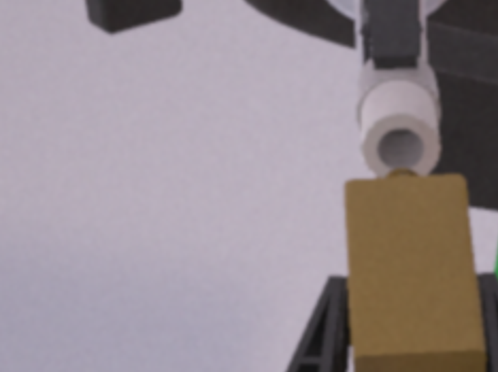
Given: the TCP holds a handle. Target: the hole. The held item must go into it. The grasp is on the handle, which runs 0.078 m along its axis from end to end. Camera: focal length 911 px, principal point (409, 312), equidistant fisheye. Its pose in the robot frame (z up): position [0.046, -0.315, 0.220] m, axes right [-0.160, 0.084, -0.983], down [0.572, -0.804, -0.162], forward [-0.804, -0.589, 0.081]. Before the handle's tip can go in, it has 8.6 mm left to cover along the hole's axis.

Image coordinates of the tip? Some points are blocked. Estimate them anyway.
(402, 184)

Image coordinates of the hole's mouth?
(400, 149)

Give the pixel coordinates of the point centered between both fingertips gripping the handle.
(412, 298)

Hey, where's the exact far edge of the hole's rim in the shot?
(402, 170)

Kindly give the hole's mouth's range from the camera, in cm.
22.4 cm

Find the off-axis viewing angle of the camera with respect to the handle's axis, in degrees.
28.4°

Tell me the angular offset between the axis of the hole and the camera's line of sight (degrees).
26.2°

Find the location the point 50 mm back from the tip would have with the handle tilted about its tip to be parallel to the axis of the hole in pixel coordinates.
(410, 307)

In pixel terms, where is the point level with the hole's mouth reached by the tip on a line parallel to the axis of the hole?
(401, 168)

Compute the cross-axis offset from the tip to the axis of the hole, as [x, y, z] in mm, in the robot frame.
[0.1, 5.2, 0.5]

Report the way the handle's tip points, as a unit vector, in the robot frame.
[-0.98, 0.00, 0.21]

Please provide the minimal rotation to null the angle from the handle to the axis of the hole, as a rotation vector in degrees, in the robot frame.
[0, 0, 0]

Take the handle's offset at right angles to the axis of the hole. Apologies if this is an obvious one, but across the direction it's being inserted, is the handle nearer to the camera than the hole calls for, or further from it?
further

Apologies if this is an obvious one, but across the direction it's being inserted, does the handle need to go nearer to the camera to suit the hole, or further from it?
nearer

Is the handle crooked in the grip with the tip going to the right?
No
